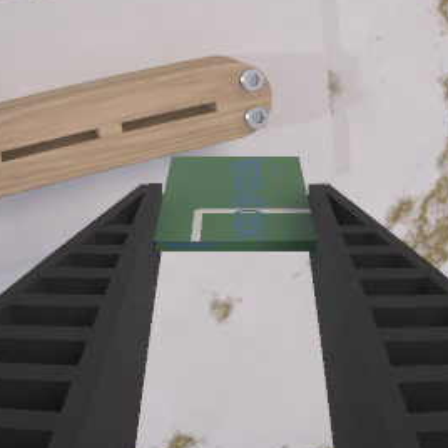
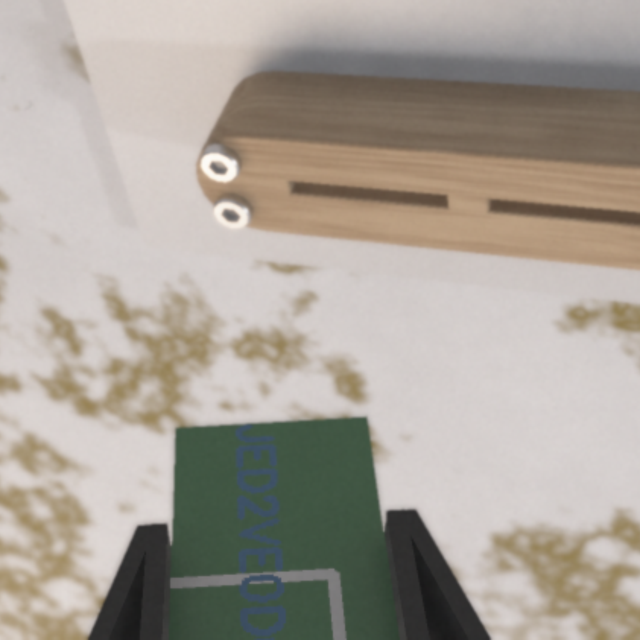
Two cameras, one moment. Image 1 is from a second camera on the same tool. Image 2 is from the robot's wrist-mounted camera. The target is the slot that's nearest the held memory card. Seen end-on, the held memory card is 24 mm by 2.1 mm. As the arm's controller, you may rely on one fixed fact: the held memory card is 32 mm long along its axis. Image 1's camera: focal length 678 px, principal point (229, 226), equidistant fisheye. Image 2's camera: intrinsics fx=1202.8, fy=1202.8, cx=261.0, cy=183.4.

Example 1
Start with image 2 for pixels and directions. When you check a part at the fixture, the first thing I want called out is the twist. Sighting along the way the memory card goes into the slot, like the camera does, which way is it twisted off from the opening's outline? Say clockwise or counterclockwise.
clockwise

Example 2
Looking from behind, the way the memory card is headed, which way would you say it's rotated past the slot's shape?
Clockwise.

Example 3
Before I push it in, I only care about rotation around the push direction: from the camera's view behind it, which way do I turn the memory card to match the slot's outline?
Counterclockwise

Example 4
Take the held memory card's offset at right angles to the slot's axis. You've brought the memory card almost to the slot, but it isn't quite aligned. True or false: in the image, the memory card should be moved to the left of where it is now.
False

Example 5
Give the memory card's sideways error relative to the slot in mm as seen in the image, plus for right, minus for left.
-1.1 mm

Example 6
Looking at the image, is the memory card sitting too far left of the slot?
Yes

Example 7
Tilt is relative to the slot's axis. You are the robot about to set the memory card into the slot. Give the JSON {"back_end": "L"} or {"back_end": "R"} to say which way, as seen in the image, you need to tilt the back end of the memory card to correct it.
{"back_end": "L"}

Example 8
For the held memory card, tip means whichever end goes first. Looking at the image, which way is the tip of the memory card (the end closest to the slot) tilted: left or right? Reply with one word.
left

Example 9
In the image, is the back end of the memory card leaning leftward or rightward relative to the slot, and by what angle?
Rightward, 18°

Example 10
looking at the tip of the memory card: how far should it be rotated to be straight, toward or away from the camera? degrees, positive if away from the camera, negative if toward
-12°
